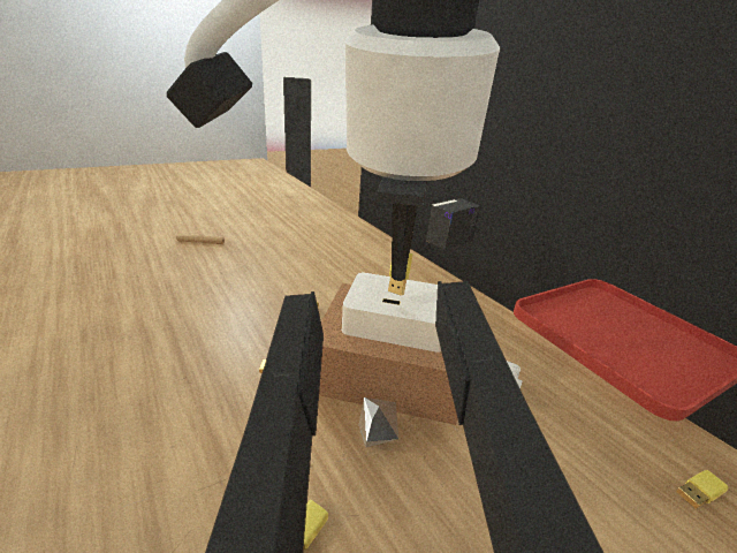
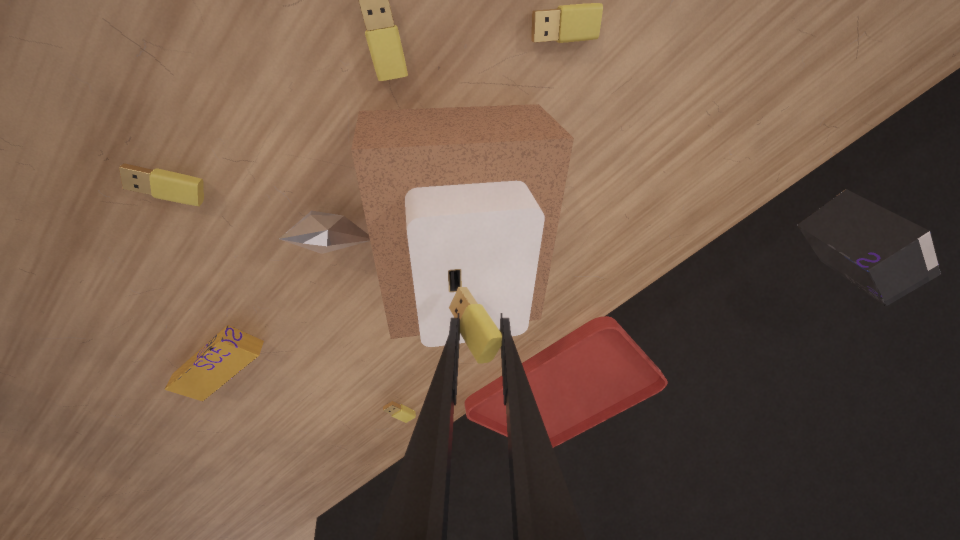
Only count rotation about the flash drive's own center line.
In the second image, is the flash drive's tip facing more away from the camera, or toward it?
away
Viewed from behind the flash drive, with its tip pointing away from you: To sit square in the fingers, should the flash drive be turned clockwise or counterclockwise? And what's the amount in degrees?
counterclockwise, 26.5°
